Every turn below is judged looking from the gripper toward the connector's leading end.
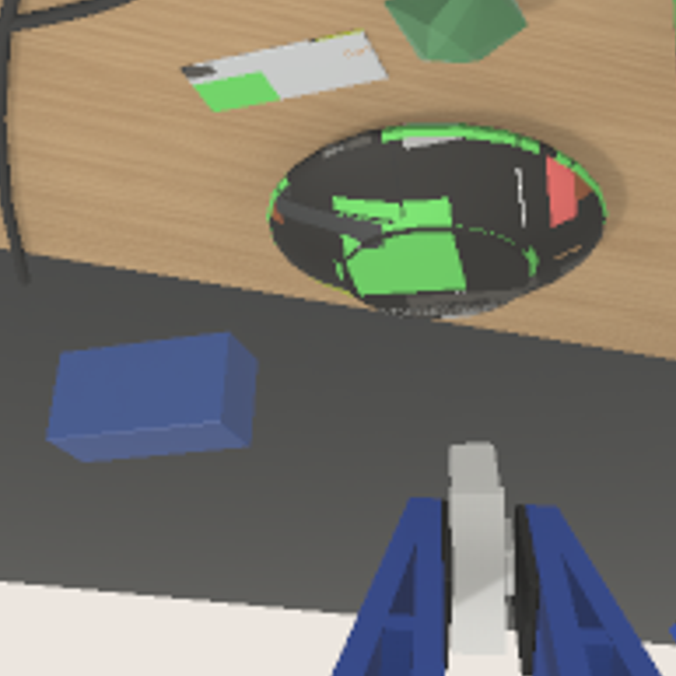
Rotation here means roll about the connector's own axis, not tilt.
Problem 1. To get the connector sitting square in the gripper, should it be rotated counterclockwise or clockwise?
Clockwise

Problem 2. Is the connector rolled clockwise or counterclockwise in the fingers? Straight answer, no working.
Counterclockwise
